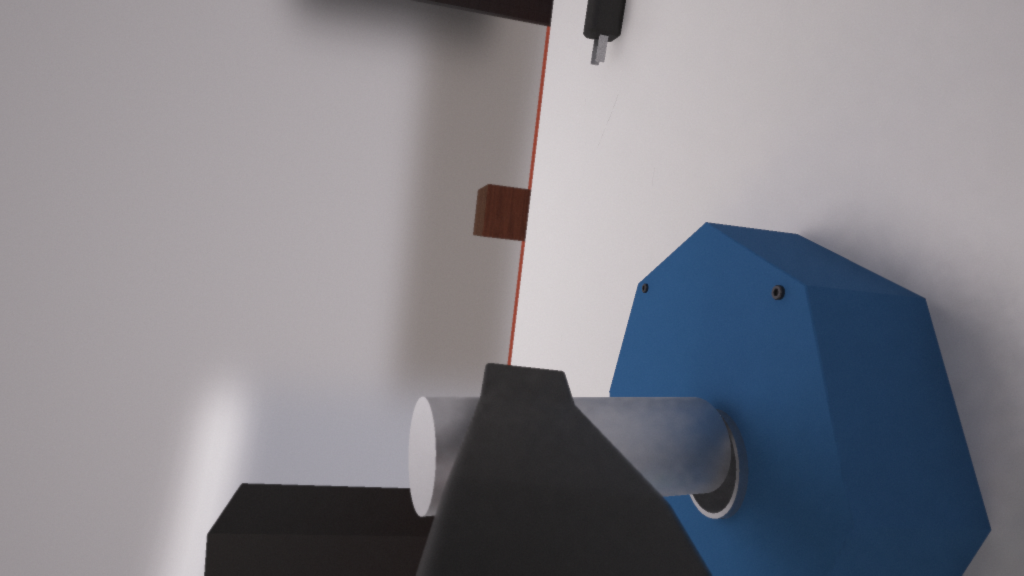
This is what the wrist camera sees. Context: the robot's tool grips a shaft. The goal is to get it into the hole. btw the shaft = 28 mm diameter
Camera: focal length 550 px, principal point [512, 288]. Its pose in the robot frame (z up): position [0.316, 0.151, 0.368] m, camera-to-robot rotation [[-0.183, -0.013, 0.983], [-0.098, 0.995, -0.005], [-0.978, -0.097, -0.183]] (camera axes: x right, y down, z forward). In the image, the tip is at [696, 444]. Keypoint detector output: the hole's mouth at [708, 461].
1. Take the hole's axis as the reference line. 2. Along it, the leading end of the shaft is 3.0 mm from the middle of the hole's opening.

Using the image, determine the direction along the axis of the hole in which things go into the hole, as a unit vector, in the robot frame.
[0.00, 0.00, -1.00]
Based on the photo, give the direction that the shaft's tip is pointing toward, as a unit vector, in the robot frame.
[0.20, -0.02, -0.98]
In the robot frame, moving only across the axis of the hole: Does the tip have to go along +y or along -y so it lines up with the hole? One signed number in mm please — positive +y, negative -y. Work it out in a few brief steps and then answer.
Move down in the image ≈ 5.0 mm, along [-0.27, 0.96, 0.00]
Move farther from the camera ≈ -1.0 mm, along [0.96, 0.27, 0.00]
y: 5.0 × 0.96 + -1.0 × 0.27 = 4.5 mm
Final answer: +4.5
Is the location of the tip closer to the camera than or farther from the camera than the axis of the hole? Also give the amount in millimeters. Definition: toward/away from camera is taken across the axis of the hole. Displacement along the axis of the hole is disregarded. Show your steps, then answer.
Tip at [696, 444], hole at [708, 461]
Gap along the axis ≈ 3.0 mm
Pushed straight in, it lands at [705, 444]
Its miss has a component of 1.8 px farther from the camera
Scale that way ≈ 1.78 px/mm
Offset = 1.8 / 1.78 = 1.0 mm
Final answer: 1.0 mm farther
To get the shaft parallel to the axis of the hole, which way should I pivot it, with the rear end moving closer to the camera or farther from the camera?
farther
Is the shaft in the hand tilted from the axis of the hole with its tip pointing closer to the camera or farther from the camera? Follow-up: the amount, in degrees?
11° farther
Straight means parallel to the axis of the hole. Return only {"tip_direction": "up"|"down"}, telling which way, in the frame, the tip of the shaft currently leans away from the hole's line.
{"tip_direction": "up"}
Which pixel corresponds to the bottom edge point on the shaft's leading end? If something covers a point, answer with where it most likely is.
[701, 492]
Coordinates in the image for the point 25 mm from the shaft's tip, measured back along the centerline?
[626, 446]
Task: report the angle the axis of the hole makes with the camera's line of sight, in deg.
59
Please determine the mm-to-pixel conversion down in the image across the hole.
3.5
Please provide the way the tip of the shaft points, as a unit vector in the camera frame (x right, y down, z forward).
[0.92, 0.08, 0.38]
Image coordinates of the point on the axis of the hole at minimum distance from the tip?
[699, 461]
